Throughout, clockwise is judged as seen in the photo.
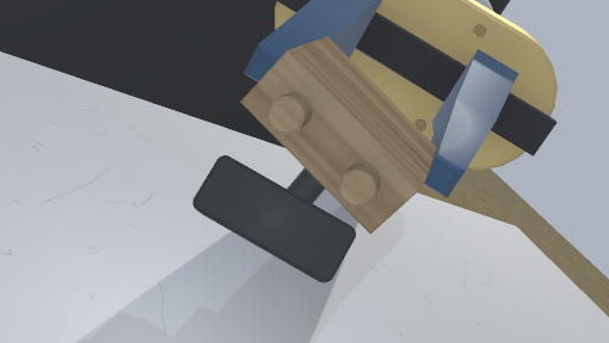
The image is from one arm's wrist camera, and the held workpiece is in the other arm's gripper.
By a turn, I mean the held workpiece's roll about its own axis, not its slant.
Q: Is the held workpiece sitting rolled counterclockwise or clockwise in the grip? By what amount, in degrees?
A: clockwise, 14.2°
